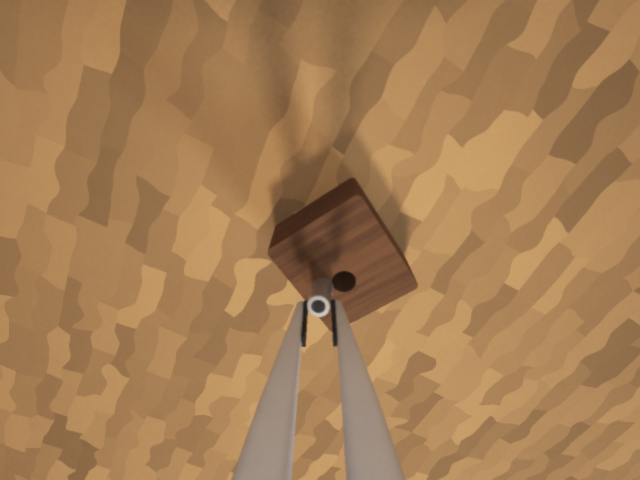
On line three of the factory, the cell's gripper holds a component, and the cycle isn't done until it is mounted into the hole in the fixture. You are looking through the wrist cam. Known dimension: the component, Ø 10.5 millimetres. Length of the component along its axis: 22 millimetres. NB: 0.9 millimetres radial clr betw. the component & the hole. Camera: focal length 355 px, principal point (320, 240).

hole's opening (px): (344, 281)
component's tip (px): (323, 287)
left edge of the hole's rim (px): (331, 282)
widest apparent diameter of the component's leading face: 21 px
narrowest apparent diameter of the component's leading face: 19 px
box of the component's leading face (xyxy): [312, 277, 333, 296]
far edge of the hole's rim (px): (344, 292)
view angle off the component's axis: 23.6 deg
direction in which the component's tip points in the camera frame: [0.10, -0.26, 0.96]
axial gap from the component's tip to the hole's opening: 1.5 mm
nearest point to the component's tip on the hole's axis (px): (344, 283)
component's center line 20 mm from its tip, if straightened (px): (323, 311)
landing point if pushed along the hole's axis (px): (323, 285)
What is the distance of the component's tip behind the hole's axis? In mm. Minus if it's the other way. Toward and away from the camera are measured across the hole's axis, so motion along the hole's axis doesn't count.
1.5
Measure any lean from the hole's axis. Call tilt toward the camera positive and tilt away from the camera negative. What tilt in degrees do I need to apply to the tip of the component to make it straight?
+9.8°
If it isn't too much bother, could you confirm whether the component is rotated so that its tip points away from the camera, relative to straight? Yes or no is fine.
Yes
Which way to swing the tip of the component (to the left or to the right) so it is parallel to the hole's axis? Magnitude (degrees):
left, 5.3 deg
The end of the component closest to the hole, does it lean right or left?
It leans right.
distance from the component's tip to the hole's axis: 10.7 mm
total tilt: 11.1 deg
